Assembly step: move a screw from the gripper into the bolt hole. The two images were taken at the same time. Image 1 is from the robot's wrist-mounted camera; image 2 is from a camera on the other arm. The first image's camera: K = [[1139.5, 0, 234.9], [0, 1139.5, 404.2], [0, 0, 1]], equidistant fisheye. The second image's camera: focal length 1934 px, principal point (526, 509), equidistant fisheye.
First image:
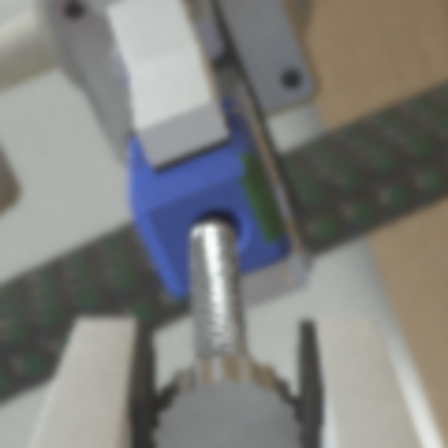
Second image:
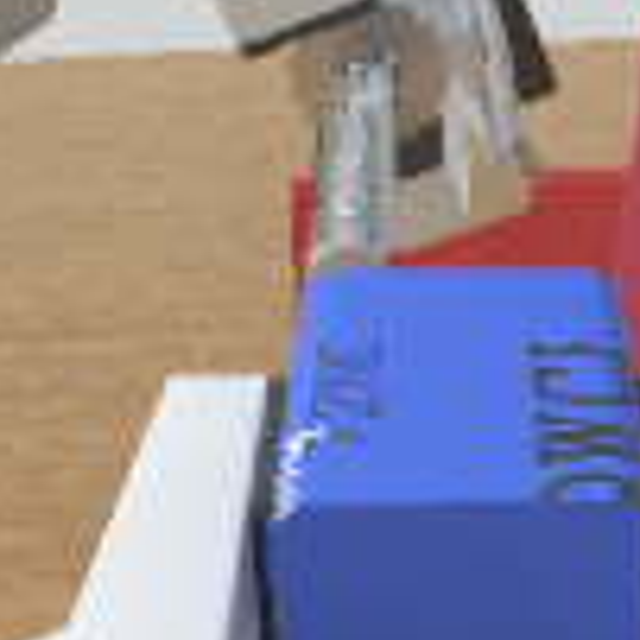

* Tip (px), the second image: (346, 280)
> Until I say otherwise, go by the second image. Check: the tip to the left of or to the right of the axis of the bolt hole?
Left
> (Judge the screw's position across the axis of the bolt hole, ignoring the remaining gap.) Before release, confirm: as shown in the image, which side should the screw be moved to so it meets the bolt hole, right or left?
Right
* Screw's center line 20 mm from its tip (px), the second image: (360, 156)
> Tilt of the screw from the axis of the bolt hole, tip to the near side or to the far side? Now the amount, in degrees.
3° to the far side
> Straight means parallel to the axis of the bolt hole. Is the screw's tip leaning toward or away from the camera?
It's leaning away from the camera.
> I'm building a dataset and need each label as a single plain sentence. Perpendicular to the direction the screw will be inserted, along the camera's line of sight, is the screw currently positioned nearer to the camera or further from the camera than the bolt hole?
It is positioned further from the camera.
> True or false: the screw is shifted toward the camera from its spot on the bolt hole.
False
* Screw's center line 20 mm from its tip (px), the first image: (219, 325)
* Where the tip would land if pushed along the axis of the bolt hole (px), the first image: (202, 183)
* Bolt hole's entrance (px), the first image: (219, 232)
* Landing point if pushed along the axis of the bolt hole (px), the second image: (332, 419)
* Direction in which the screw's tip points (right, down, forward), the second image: [0.02, 0.59, -0.81]
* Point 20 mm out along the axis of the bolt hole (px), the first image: (231, 299)
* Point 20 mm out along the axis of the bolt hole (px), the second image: (461, 264)
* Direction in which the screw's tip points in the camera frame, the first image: [-0.05, -0.58, 0.81]
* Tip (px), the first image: (213, 242)
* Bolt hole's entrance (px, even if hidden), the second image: (463, 408)
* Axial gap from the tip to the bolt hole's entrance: 19 mm
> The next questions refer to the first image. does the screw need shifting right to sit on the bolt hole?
yes
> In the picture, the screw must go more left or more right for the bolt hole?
More right
